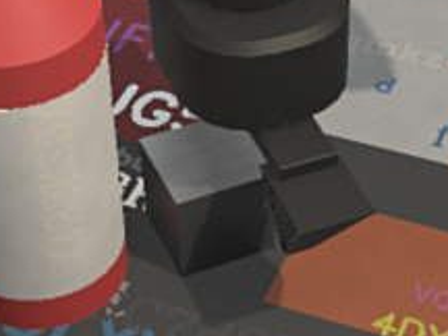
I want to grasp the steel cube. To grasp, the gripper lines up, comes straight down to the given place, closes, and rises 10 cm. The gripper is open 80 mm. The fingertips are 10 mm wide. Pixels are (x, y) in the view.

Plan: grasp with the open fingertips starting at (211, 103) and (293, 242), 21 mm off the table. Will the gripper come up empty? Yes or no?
No
